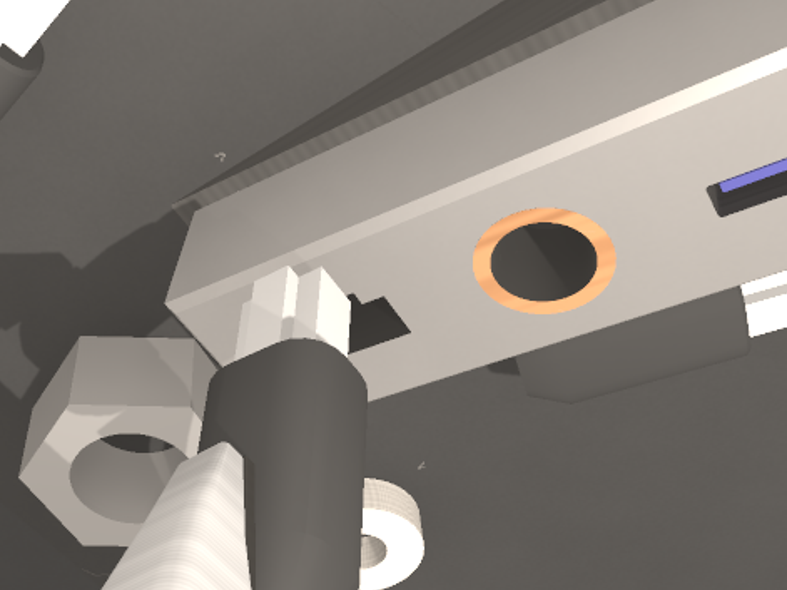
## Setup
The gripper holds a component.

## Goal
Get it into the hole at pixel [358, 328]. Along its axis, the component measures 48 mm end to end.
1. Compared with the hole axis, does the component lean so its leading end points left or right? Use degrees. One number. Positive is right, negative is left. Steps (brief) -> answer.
Leading end at (296, 301)
30 mm back along its center line: (276, 489)
If it were straight, that would be at (252, 493)
The difference has a component of 23.4 px right
At about 9.35 px/mm, that's 23.4 / 9.35 = 2.5 mm
Its tail end leans asin(2.5 / 30) = 5° that way, so its leading end points left
So: -5
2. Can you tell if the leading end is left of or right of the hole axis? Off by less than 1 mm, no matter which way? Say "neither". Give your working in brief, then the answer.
Leading end at (296, 301), hole at (358, 328)
Gap along the axis ≈ 7.5 mm
Pushed straight in, it lands at (305, 261)
Its miss has a component of 64.5 px left
Scale that way ≈ 7.69 px/mm
Offset = 64.5 / 7.69 = 8.4 mm
So: left
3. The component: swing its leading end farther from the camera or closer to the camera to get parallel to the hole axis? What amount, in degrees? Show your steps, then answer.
If it were straight, the component would be seen about 44° from end-on
It's seen about 42° from end-on
Its tail end leans 44 - 42 = 2° closer to the camera, so its leading end points farther from the camera
So: 2° closer
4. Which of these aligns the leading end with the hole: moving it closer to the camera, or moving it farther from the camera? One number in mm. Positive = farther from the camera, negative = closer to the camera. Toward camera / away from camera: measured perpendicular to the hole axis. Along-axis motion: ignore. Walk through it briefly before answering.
Leading end at (296, 301), hole at (358, 328)
Gap along the axis ≈ 7.5 mm
Pushed straight in, it lands at (305, 261)
Its miss has a component of 56.5 px closer to the camera
Scale that way ≈ 5.61 px/mm
Offset = 56.5 / 5.61 = 10.1 mm
So: +10.1
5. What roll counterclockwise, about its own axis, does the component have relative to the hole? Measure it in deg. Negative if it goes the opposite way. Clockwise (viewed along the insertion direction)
0
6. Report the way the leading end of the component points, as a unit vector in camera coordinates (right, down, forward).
[0.10, -0.75, 0.66]
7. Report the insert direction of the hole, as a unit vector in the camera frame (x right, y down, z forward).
[0.19, -0.76, 0.62]
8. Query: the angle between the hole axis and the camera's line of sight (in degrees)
45
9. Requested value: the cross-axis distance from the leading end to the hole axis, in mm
13.1
